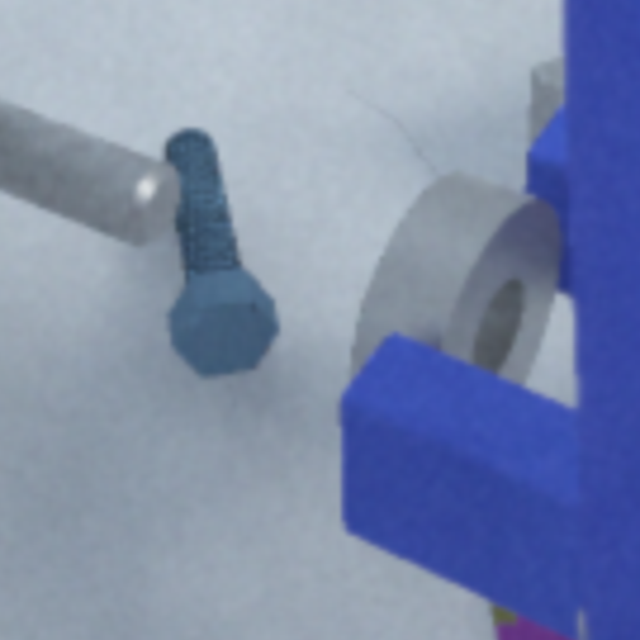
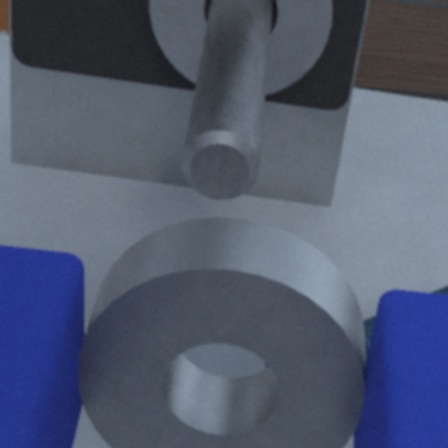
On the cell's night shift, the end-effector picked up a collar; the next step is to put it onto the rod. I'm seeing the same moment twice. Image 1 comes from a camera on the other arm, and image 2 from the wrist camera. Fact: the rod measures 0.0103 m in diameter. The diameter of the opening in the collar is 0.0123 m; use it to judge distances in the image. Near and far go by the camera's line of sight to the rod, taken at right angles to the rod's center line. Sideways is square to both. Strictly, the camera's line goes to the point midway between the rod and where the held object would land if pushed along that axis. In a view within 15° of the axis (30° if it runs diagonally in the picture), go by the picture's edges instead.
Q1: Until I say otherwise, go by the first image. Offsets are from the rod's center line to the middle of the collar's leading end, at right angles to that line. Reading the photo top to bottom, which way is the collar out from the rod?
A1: Toward the top
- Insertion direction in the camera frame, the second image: [0.01, -0.65, 0.76]
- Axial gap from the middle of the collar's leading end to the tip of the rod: 33.1 mm
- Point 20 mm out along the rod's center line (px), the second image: (208, 253)

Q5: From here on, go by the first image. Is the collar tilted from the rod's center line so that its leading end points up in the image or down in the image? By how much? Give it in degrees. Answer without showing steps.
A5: Up, 0.7°
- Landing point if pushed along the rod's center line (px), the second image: (244, 186)
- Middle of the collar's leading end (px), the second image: (229, 334)

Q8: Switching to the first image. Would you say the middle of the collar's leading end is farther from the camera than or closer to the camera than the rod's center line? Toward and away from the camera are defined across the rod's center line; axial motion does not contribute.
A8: Farther

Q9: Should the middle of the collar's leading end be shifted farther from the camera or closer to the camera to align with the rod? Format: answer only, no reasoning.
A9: Closer
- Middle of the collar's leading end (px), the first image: (419, 299)
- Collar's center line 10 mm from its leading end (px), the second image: (221, 389)
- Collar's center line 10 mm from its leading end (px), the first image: (496, 331)

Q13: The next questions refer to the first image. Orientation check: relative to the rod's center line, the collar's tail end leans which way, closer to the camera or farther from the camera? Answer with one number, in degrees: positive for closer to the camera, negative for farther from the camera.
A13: 1.4
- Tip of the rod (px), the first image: (161, 209)
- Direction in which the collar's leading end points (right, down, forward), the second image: [0.04, -0.64, 0.77]
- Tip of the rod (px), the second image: (219, 170)
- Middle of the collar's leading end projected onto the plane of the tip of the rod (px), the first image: (178, 203)

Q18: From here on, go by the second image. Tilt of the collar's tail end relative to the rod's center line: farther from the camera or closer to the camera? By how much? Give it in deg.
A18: Closer, 0.5°
